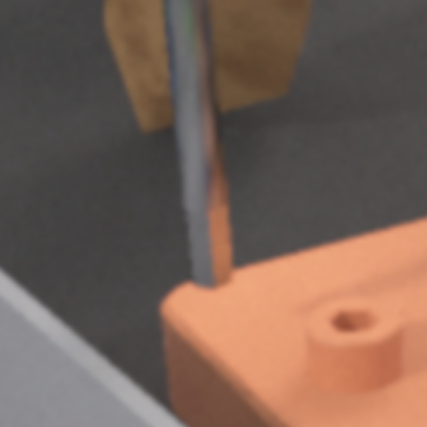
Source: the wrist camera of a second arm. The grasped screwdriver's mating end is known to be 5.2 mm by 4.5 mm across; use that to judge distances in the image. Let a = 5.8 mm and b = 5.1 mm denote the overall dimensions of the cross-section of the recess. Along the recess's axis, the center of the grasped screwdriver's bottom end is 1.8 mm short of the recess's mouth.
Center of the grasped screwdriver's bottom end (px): [212, 282]
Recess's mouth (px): [353, 319]
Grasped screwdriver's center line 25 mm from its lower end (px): [193, 76]
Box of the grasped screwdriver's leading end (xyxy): [191, 273, 233, 291]
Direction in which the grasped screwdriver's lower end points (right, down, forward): [0.06, 0.87, 0.49]
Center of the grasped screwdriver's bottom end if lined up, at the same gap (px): [353, 305]
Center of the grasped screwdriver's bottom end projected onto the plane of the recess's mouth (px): [213, 296]
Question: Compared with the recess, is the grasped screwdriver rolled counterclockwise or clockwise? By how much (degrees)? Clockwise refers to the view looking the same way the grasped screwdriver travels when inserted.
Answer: Unclear from this view: probably between 39° clockwise and 3° clockwise. A closer look or another angle would help.
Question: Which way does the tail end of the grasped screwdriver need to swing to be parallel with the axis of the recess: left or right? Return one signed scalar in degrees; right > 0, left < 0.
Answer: 0
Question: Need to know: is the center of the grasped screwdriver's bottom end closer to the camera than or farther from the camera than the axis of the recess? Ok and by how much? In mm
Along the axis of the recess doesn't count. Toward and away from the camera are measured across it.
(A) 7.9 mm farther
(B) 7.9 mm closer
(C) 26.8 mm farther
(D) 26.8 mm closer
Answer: A
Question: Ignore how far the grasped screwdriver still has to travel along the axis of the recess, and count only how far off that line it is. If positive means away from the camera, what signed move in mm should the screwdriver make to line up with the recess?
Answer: -7.9 mm
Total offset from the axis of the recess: 17.6 mm
